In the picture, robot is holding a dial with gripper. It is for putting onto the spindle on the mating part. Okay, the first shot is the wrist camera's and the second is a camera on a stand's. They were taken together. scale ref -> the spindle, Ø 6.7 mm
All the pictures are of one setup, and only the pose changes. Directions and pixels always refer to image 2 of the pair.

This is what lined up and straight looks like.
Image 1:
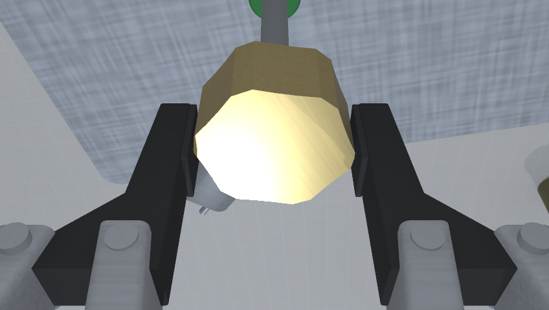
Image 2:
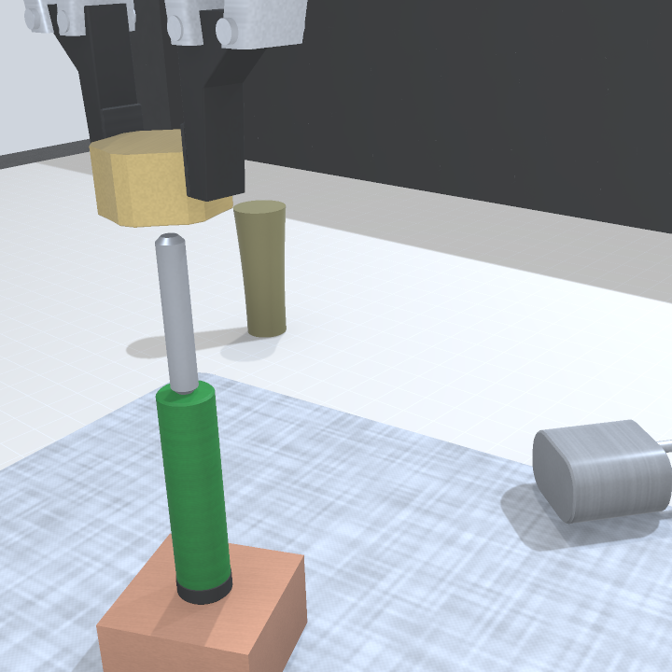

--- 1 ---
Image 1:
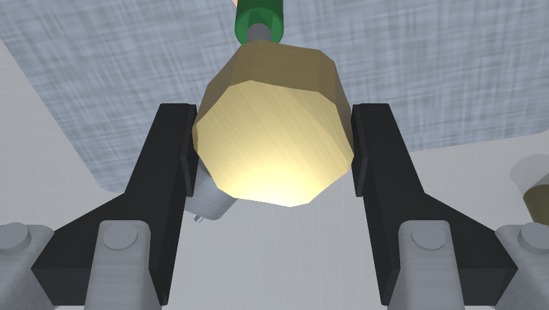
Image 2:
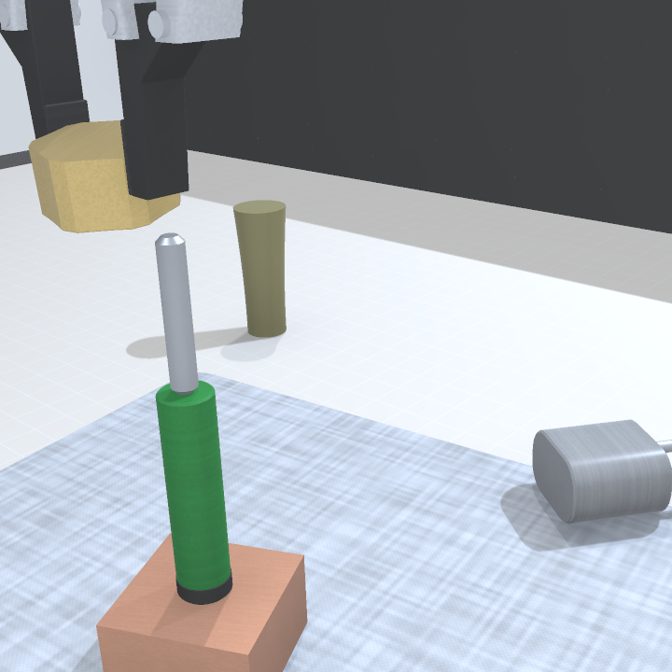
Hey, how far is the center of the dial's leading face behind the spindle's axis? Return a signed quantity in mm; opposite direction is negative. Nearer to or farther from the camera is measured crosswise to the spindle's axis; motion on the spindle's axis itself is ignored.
-1

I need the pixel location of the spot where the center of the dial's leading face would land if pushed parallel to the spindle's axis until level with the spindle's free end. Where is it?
(116, 241)

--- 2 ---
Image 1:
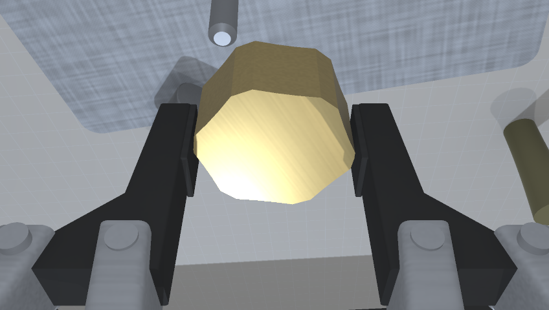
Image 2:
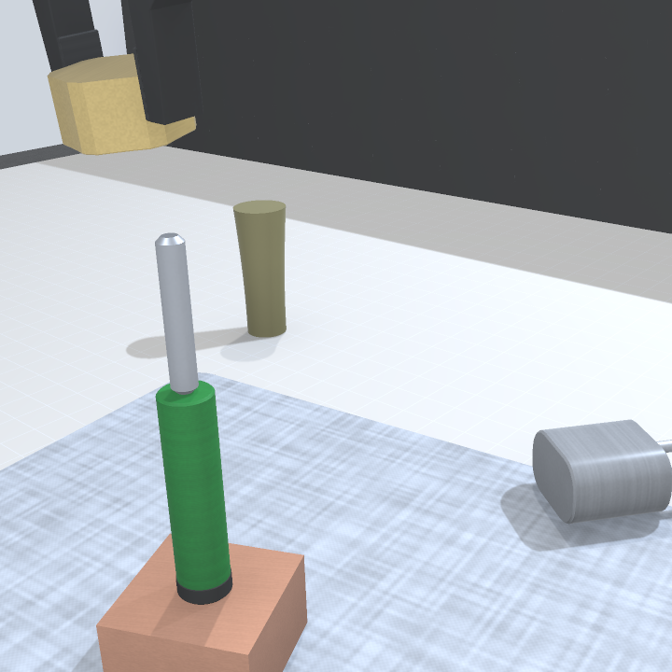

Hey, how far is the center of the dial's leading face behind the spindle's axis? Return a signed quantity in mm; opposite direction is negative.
10

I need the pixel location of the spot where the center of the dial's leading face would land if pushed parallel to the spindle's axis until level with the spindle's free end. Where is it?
(141, 225)

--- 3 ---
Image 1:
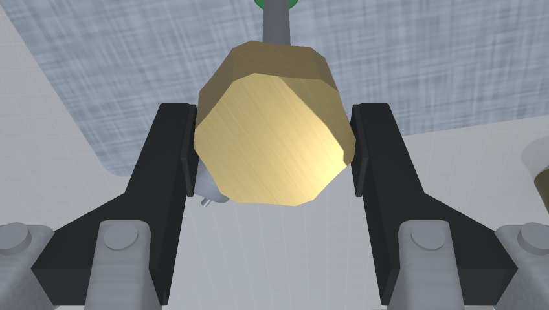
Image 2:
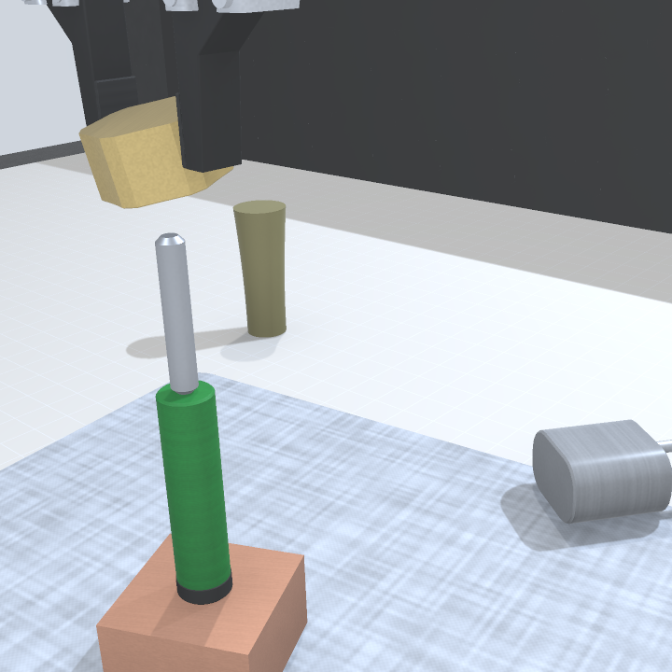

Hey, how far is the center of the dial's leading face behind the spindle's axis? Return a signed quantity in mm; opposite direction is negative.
-1

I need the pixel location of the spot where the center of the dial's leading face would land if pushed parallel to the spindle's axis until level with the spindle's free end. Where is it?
(173, 235)

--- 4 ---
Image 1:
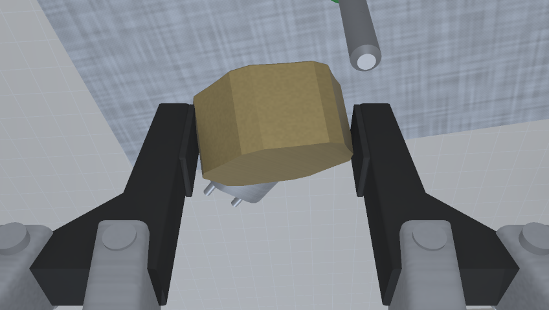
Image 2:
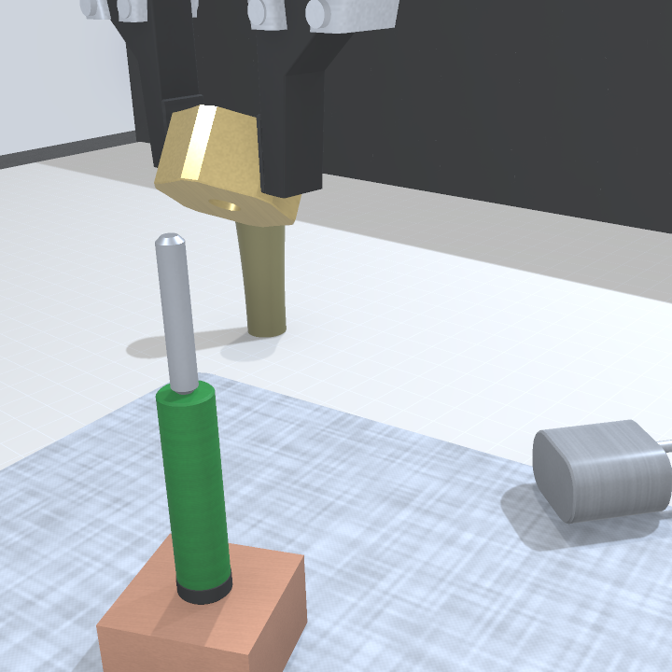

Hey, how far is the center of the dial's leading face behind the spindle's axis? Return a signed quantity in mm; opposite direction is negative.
-17

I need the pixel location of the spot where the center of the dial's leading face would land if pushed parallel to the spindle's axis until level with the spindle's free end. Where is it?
(228, 253)

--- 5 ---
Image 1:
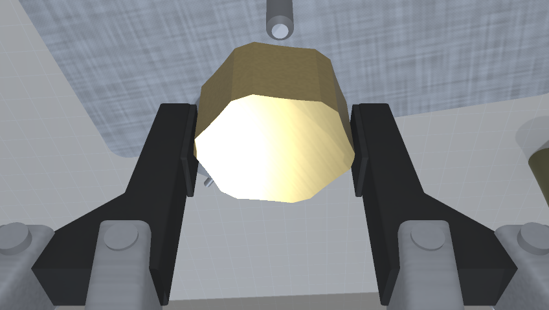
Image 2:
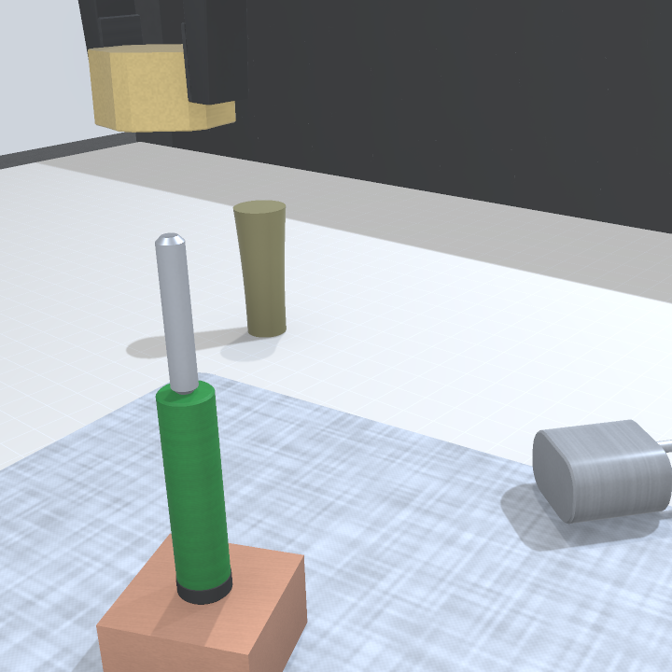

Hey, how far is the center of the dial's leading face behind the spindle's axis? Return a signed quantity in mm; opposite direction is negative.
-1

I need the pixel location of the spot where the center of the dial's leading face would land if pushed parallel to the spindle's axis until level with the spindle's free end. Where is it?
(177, 235)
